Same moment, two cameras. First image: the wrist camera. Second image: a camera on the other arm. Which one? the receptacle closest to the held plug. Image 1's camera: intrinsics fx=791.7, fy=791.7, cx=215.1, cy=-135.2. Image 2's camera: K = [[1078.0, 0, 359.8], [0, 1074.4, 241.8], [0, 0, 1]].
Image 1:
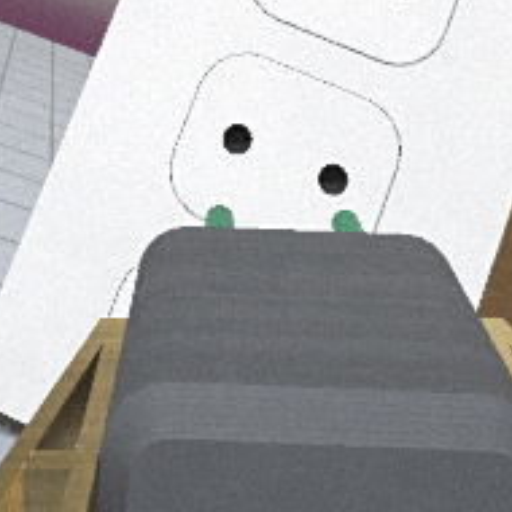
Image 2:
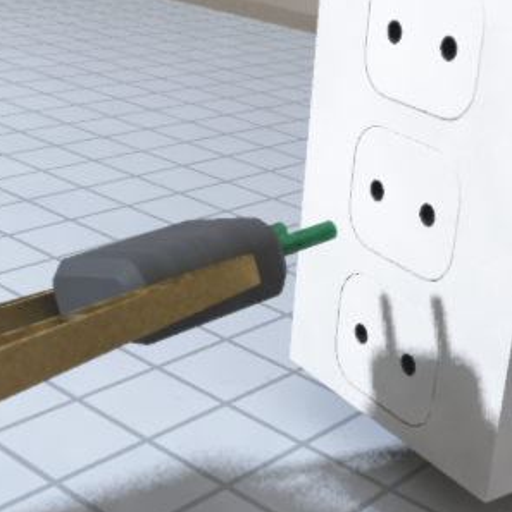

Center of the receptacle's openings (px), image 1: [285, 159]
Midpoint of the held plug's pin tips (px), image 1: [282, 220]
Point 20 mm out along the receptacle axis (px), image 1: [292, 188]
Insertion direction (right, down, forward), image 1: [0.03, 0.14, 0.99]
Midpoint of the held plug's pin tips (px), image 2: [307, 229]
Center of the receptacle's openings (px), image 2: [401, 202]
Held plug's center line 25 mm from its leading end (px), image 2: [214, 261]
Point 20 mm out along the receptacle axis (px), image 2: [333, 212]
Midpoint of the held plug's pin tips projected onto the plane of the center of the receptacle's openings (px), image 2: [397, 215]
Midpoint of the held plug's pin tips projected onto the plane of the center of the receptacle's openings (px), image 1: [274, 176]
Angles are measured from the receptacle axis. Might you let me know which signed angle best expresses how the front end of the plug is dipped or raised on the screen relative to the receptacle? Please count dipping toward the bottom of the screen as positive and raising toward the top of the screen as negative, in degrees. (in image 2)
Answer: -8°
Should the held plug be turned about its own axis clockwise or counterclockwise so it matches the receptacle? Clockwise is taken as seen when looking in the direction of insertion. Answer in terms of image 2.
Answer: Clockwise
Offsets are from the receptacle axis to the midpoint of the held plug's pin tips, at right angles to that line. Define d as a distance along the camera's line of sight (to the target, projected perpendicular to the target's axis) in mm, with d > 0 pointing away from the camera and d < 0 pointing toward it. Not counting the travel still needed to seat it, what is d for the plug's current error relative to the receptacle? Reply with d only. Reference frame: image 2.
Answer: 2.1
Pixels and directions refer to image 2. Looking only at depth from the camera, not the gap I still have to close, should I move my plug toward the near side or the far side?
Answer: Toward the near side.
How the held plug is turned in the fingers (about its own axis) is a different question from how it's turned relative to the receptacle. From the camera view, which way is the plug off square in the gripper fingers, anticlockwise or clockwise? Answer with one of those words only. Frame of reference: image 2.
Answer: clockwise
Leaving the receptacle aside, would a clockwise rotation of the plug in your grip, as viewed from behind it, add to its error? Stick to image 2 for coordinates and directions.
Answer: Yes
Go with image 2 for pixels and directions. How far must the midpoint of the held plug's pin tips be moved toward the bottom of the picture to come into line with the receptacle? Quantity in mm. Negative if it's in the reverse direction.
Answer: -2.9
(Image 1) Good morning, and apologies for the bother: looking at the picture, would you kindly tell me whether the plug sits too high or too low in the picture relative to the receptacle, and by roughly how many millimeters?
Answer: Too low, by 2.9 mm
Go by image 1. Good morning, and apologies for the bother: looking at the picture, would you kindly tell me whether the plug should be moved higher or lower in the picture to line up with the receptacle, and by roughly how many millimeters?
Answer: Higher, by 2.9 mm
